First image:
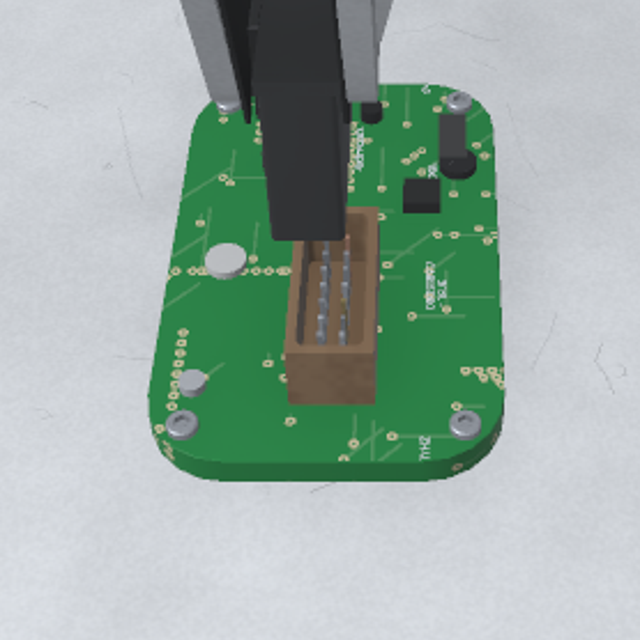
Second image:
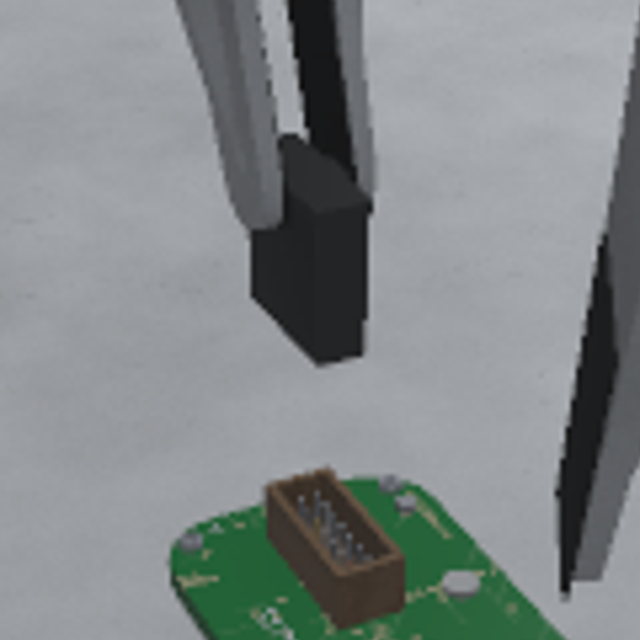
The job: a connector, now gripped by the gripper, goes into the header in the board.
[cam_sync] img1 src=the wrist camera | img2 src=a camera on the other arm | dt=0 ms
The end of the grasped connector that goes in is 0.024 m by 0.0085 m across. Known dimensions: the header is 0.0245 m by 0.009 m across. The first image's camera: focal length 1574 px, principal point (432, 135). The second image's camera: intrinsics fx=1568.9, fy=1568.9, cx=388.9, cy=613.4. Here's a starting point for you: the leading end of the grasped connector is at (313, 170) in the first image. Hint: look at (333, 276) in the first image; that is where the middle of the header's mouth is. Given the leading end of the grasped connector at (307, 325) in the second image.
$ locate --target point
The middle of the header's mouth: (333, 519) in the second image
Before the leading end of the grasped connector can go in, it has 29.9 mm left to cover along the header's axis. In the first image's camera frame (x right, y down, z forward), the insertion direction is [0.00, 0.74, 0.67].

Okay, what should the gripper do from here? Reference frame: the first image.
Shift the connector 1.6 mm right and 9.9 mm farther from the camera. Then push it straight in.
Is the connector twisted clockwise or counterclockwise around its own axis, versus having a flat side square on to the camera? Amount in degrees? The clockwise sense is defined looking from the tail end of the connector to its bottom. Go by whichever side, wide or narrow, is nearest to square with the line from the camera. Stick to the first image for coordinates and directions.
6.0° clockwise
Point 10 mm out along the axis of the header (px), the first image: (330, 226)
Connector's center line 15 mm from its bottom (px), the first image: (307, 75)
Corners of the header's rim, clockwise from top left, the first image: (305, 213), (368, 213), (363, 345), (294, 345)
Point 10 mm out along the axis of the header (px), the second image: (333, 467)
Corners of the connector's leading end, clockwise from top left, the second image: (249, 296), (299, 285), (368, 356), (316, 369)
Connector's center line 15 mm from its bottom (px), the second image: (306, 235)
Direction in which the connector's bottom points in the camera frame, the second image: [-0.02, 0.76, 0.64]
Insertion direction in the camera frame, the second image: [-0.02, 0.76, 0.64]
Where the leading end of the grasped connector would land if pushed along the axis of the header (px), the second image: (309, 485)
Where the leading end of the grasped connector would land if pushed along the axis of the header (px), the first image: (325, 332)
